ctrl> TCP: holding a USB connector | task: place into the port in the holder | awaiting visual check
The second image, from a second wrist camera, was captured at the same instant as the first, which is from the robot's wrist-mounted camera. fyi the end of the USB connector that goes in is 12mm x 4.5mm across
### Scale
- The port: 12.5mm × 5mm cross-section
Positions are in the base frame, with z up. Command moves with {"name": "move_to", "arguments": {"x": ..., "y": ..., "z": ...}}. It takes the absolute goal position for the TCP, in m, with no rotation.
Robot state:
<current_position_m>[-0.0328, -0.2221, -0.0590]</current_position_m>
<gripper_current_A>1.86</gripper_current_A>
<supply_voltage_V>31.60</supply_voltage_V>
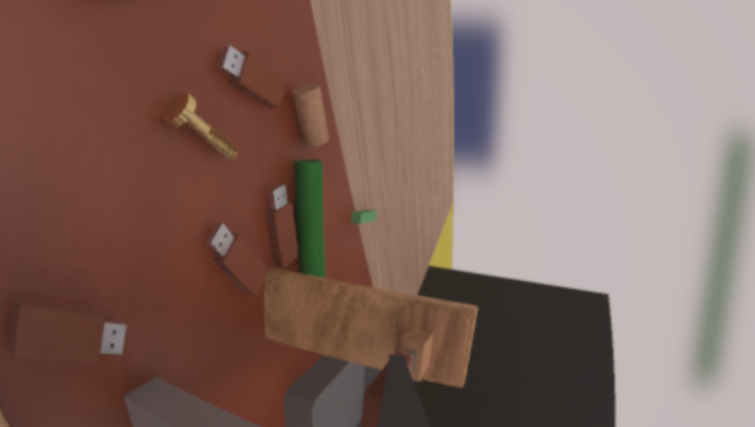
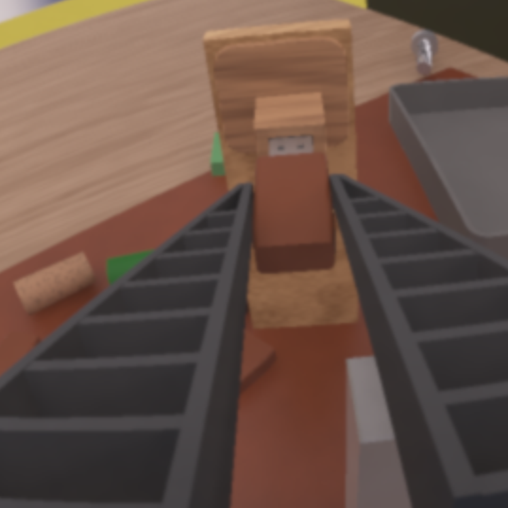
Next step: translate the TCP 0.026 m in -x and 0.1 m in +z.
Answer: {"name": "move_to", "arguments": {"x": -0.0588, "y": -0.2221, "z": 0.0410}}
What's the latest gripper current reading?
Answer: 1.86 A
